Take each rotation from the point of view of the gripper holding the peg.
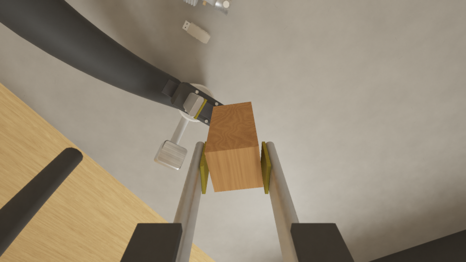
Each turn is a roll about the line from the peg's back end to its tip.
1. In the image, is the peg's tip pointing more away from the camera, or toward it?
away
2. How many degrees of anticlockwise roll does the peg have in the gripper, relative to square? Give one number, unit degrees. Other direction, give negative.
8
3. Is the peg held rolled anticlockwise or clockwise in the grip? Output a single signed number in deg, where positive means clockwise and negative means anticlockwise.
-8
